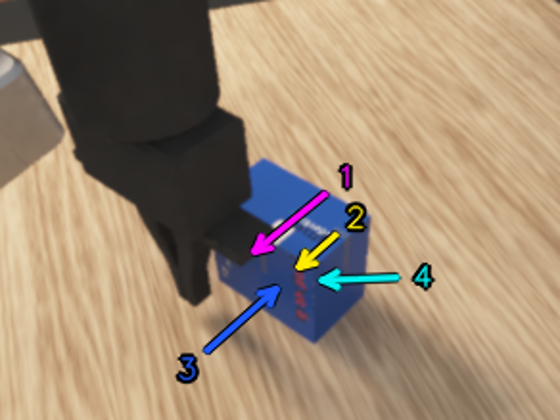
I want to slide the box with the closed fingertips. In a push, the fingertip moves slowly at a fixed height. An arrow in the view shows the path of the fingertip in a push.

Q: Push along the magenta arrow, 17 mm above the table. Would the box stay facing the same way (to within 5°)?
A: No

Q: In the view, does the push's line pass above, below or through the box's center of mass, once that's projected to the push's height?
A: Above it

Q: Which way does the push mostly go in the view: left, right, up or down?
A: left
